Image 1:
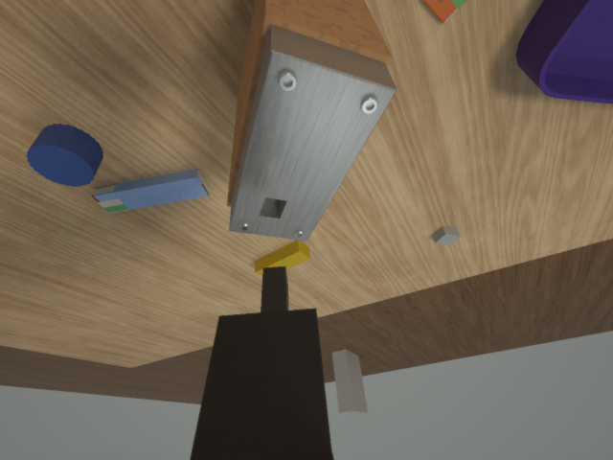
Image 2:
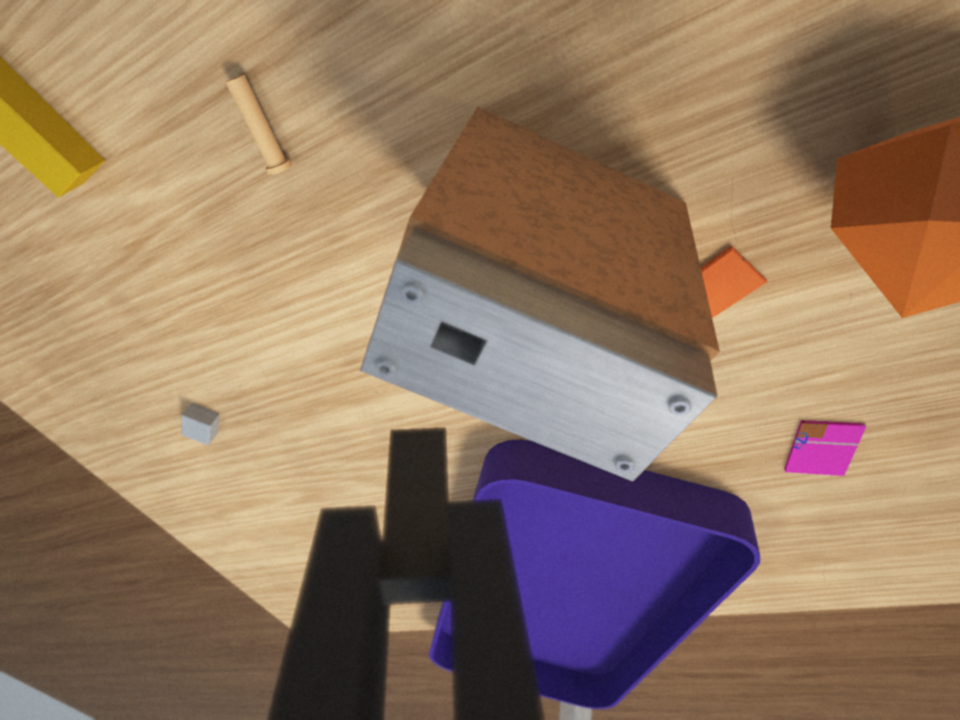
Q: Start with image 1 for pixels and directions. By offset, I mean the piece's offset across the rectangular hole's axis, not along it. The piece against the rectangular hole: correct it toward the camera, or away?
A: toward the camera

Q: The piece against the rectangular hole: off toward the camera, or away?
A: away

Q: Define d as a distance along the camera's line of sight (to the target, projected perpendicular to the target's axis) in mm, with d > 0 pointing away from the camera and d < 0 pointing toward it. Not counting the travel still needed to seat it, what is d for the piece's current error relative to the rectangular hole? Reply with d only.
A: 1.1

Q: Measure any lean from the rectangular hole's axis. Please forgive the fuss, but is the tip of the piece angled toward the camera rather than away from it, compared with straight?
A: No

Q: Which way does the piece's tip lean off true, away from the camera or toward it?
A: Away

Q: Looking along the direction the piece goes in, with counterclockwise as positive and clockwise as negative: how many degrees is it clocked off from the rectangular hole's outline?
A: 20°

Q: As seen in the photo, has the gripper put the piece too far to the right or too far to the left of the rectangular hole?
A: It has put it too far to the right.

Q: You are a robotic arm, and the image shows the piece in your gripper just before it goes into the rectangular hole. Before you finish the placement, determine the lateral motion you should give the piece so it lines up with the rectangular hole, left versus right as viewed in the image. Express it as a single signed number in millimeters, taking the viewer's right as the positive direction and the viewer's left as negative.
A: -0.7 mm
